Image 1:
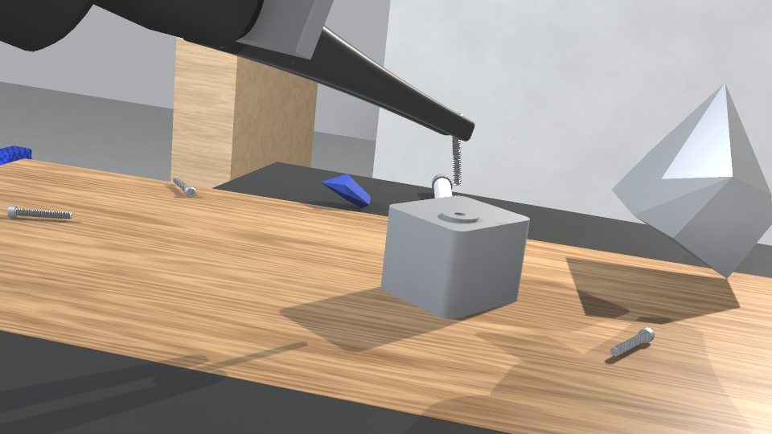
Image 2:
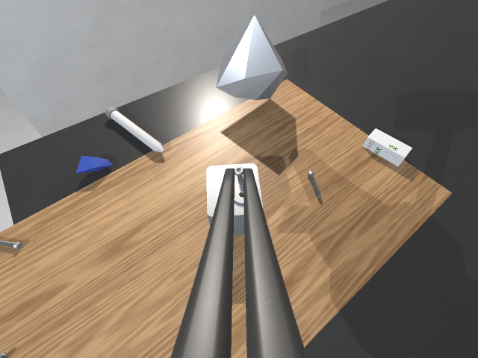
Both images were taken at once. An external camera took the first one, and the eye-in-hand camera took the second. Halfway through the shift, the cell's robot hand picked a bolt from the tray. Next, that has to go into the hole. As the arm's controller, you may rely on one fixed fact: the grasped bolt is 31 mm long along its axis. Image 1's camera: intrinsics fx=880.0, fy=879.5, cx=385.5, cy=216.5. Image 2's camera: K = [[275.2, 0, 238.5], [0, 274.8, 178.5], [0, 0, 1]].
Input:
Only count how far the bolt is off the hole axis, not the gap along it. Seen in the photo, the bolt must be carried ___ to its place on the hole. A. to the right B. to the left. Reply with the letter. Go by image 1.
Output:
A
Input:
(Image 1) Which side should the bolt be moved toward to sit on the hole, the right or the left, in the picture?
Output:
right
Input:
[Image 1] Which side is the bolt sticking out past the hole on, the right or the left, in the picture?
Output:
left
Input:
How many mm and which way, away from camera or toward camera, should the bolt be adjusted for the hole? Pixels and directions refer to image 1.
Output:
2.9 mm away from the camera.
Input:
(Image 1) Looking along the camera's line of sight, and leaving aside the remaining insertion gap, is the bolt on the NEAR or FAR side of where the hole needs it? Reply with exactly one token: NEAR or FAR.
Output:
NEAR
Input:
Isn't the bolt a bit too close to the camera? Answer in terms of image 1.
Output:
Yes
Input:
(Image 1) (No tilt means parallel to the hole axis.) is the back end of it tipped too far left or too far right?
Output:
left
